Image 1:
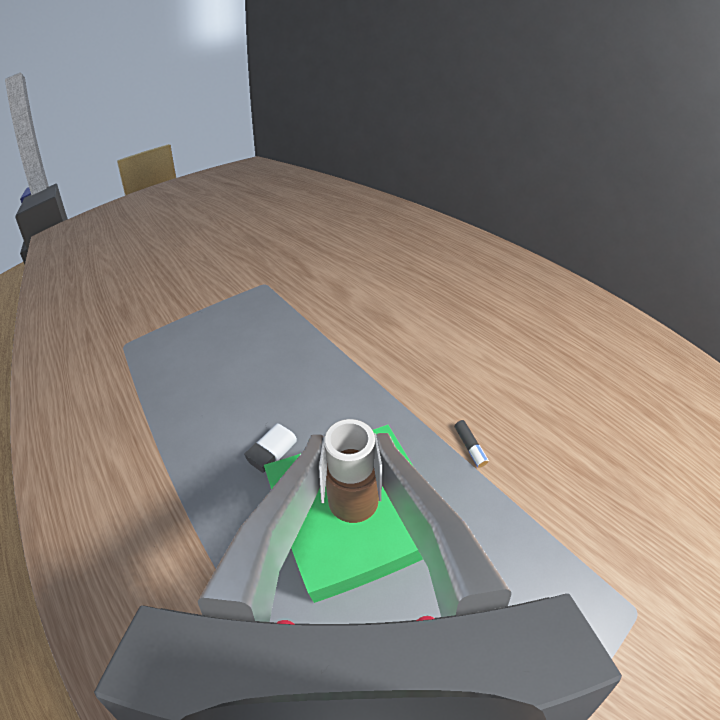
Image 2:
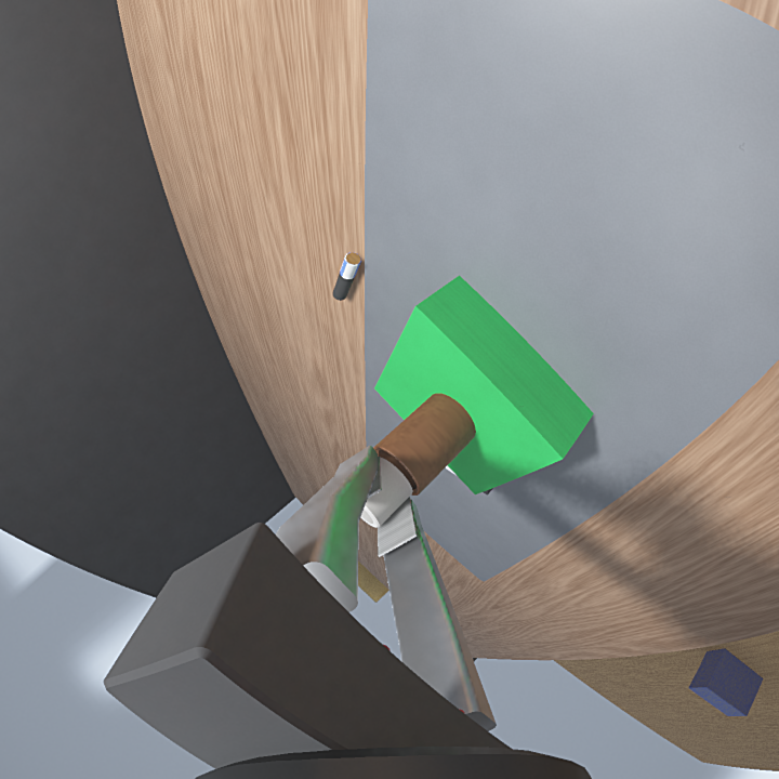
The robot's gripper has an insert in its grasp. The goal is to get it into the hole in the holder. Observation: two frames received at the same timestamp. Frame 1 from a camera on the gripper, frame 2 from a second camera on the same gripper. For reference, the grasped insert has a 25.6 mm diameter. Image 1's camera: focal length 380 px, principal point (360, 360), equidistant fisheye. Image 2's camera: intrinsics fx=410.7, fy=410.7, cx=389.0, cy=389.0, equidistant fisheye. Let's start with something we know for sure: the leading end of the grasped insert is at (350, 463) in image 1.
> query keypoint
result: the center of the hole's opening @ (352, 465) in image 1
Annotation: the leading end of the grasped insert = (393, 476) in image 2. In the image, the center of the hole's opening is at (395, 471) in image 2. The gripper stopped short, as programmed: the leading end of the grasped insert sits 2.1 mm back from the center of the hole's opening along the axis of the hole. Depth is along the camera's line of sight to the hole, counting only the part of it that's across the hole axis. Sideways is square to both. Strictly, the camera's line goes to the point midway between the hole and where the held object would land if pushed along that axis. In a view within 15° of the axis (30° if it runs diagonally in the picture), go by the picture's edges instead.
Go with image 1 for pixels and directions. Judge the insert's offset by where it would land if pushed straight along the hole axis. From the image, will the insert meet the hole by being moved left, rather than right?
No

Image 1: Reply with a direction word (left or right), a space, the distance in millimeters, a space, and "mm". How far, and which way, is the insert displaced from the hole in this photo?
left 1.0 mm
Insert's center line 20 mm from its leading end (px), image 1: (349, 443)
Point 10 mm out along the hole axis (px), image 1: (352, 455)
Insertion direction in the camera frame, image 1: [-0.01, 0.73, 0.68]
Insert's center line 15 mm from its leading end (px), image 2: (372, 496)
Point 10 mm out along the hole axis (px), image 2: (380, 485)
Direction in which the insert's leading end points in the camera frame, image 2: [0.68, -0.59, 0.44]
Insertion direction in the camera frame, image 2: [0.69, -0.58, 0.43]
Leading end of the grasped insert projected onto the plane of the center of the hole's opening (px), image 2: (396, 473)
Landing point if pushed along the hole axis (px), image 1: (350, 465)

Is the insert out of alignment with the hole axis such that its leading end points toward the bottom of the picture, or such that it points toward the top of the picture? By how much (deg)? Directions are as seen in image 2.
Up, 1°

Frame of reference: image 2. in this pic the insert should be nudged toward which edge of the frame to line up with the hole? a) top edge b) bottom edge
a

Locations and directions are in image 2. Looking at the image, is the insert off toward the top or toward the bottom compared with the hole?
It's off toward the bottom of the image.
